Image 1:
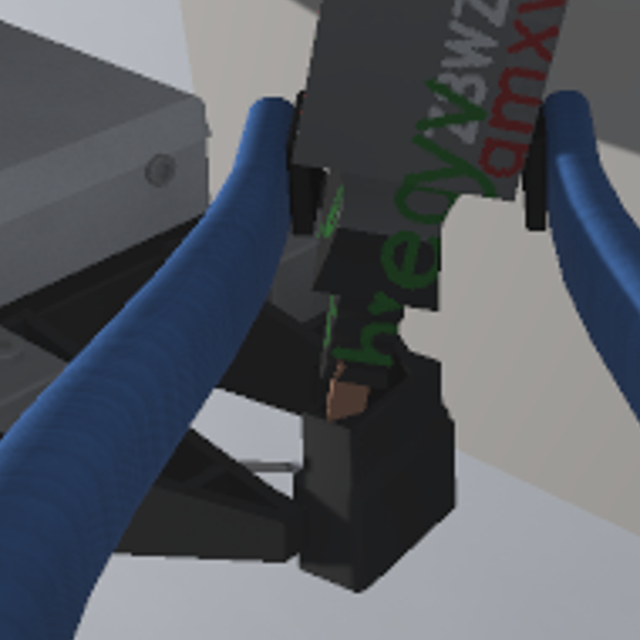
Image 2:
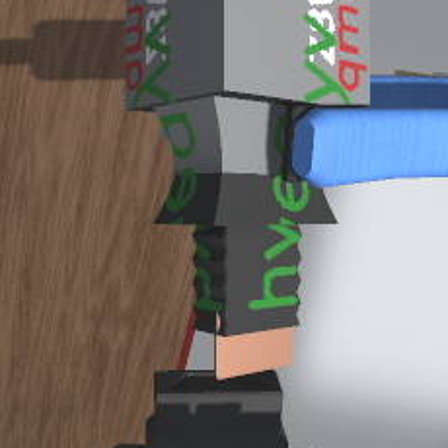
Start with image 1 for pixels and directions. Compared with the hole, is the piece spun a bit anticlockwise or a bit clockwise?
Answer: anticlockwise
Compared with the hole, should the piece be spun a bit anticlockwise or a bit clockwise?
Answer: clockwise
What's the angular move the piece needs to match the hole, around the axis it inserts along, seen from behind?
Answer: 33 degrees clockwise
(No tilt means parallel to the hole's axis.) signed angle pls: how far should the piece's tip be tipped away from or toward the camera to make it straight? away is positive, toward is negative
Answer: -9°
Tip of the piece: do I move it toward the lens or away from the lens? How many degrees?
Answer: Toward the lens, 9°
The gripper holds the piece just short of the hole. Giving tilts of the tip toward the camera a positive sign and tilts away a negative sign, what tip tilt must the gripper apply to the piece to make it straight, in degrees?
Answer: +9°
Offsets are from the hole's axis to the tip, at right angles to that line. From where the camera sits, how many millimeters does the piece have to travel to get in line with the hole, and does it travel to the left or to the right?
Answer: 3.0 mm, to the right
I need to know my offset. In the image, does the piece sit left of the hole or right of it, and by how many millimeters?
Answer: Left of it, 3.0 mm
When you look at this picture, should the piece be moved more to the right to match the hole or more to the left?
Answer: right
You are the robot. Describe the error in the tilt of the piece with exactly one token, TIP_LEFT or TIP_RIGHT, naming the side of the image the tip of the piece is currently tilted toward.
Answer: TIP_LEFT
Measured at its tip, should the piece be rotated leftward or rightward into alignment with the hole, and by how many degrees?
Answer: Rightward, 12°
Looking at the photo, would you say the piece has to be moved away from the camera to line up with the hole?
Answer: Yes
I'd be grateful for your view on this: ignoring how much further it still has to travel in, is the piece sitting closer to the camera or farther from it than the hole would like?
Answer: closer
